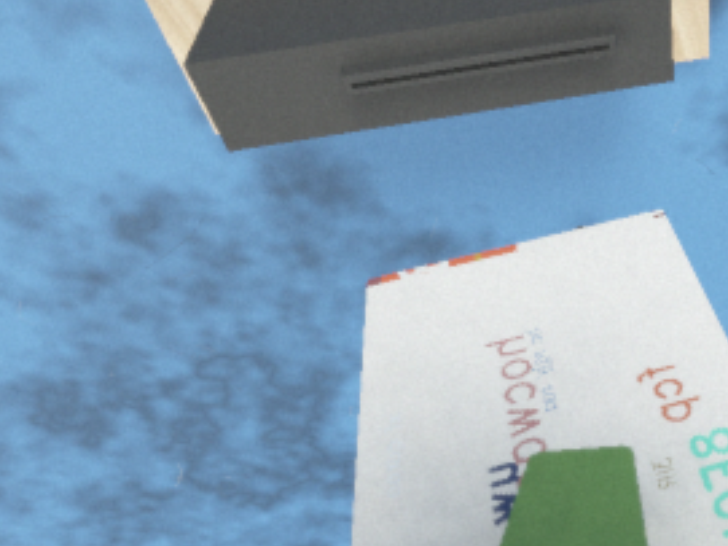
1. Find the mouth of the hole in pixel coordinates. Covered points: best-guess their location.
(481, 66)
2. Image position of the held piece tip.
(518, 244)
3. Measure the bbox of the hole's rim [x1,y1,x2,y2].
[355, 44, 604, 88]
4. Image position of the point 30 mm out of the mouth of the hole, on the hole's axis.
(487, 149)
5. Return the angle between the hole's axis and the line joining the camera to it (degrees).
29.4
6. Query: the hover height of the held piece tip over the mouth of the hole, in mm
44.0
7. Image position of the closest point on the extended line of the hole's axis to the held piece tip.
(491, 197)
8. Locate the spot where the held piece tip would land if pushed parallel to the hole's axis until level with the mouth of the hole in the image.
(504, 111)
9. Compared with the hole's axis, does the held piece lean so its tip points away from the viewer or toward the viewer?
away
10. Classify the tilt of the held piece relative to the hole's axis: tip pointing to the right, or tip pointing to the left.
left
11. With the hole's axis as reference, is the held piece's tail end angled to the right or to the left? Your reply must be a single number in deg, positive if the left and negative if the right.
-3.1
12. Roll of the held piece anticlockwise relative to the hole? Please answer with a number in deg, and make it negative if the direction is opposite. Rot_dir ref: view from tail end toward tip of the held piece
1.5
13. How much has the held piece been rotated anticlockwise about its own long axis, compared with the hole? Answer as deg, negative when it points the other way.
1.5
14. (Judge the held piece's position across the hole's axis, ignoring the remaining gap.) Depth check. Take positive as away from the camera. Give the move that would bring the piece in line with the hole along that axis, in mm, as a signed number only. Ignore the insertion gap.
-11.4
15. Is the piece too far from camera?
Yes
